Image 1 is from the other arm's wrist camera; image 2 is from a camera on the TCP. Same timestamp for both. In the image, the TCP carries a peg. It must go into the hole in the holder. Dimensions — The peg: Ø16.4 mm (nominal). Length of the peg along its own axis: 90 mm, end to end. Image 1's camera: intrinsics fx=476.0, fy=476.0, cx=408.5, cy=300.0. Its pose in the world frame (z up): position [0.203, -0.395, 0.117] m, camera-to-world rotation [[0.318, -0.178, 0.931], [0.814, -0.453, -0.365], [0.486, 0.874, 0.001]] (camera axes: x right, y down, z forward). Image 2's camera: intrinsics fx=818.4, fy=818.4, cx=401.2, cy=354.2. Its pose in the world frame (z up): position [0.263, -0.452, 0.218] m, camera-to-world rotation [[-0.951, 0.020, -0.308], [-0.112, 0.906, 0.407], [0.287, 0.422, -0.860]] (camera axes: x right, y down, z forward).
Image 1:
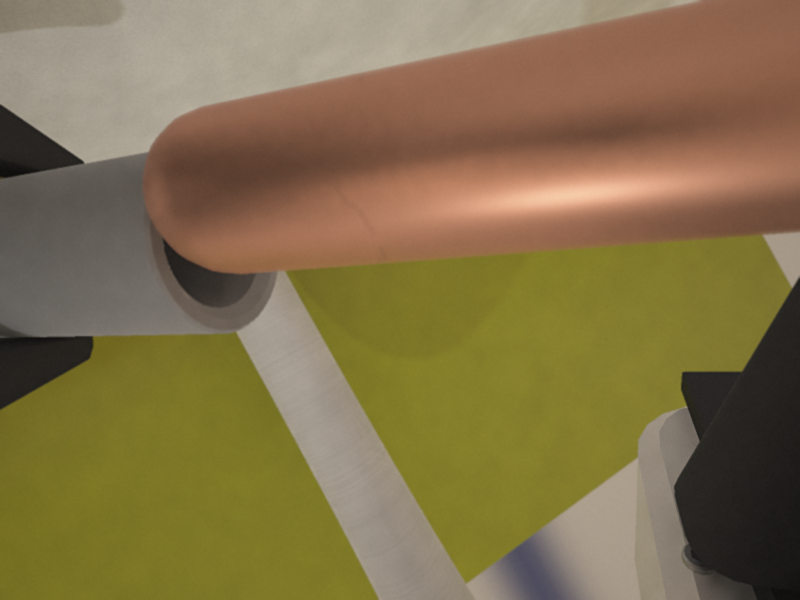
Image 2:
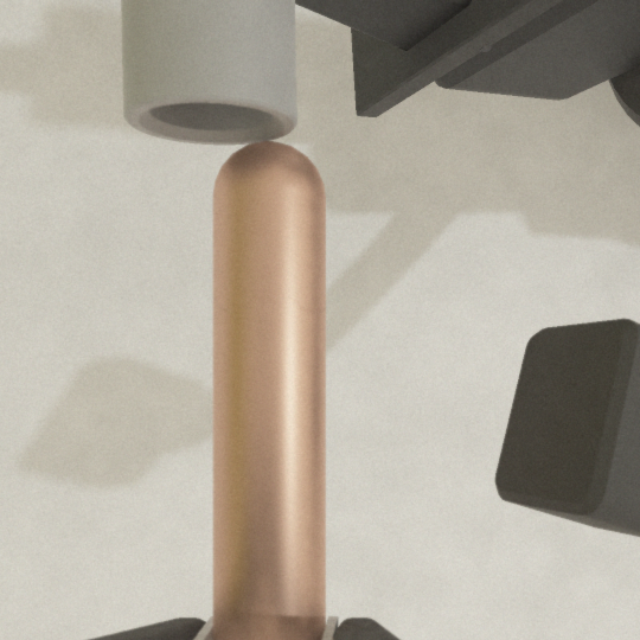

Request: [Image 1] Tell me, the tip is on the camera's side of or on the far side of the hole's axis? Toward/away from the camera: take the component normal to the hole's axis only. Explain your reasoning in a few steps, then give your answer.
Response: Image 1: tip at (172, 201), hole at (226, 240)
Image 2: tip at (270, 143), hole at (212, 124)
Let g be the gap along the axis, d the offset away from image 1's camera, and s the offset downward in image 1
s ≈ -5.0 mm
In image 1 it looks -4.7 mm out along the axis: 0.77 g + 0.64 d + 0.03 s = -4.7
In image 2 it looks 8.2 mm across the axis (right is positive): -1.0 d + 0.03 s = 8.2
Solving: g = 1.0 mm, d = -8.4 mm
Answer: camera's side

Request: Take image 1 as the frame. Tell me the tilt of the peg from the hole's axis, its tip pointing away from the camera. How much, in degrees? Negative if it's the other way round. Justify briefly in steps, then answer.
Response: If it were straight, the peg would be seen about 46° from end-on
It's seen about 47° from end-on
Its rear end leans 47 - 46 = 1° away from the camera, so its tip points towards the camera
Answer: -1

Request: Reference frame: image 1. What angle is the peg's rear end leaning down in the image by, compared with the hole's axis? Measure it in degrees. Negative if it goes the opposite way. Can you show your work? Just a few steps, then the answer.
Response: Tip at (172, 201)
50 mm back along its center line: (716, 125)
If it were straight, that would be at (720, 126)
The difference has a component of 2.3 px up in the image
At about 14.55 px/mm, that's 2.3 / 14.55 = 0.2 mm
Its rear end leans asin(0.2 / 50) = 0° that way
Answer: 0

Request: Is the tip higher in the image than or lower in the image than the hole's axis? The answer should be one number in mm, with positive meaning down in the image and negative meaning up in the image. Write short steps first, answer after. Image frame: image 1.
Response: Tip at (172, 201), hole at (226, 240)
Gap along the axis ≈ 1.1 mm
Pushed straight in, it lands at (164, 202)
Its miss has a component of 44.7 px up in the image
Scale that way ≈ 8.87 px/mm
Offset = 44.7 / 8.87 = 5.0 mm
Answer: -5.0
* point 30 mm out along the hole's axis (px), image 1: (461, 217)
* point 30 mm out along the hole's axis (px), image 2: (217, 341)
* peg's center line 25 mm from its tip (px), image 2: (270, 314)
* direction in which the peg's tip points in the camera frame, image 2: [0.00, -1.00, 0.00]
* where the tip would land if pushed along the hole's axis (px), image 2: (269, 136)

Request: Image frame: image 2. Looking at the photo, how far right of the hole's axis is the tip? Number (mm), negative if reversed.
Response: 8.0

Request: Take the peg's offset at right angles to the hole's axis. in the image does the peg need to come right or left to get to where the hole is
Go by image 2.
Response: left
